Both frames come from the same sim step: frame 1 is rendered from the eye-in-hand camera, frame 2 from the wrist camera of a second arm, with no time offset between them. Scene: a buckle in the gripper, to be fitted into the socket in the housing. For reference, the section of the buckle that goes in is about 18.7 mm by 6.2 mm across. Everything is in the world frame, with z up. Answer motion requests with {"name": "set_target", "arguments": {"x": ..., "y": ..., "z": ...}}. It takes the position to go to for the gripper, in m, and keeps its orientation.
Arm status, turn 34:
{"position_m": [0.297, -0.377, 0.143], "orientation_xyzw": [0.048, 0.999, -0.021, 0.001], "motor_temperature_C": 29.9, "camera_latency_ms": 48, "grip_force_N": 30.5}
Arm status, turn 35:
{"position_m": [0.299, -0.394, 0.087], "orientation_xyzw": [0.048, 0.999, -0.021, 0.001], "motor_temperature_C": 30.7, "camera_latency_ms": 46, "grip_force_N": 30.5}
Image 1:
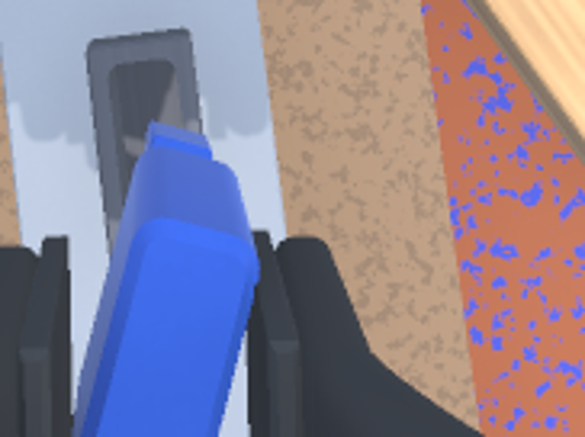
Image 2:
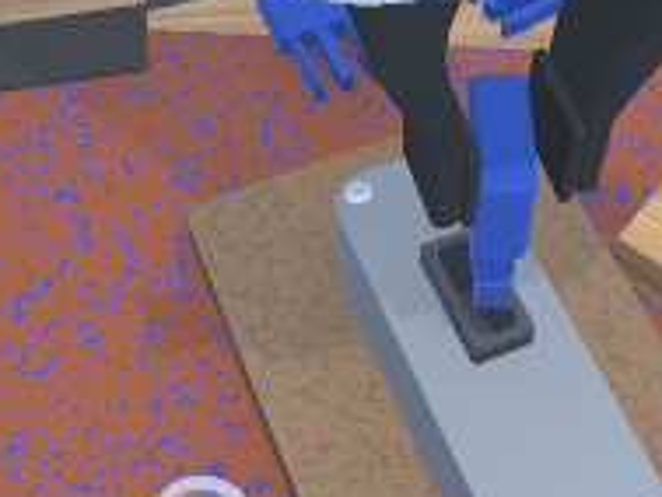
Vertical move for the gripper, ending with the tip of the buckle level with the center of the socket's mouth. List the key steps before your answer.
Now at [0.299, -0.394, 0.087]
Move by [0.000, 0.000, -0.011]
x: 0.299 + 0.000 = 0.299
y: -0.394 + 0.000 = -0.394
z: 0.087 - 0.011 = 0.076
Answer: {"name": "set_target", "arguments": {"x": 0.299, "y": -0.394, "z": 0.076}}
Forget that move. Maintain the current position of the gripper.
{"name": "set_target", "arguments": {"x": 0.299, "y": -0.394, "z": 0.087}}
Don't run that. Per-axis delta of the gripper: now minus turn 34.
[0.002, -0.017, -0.056]
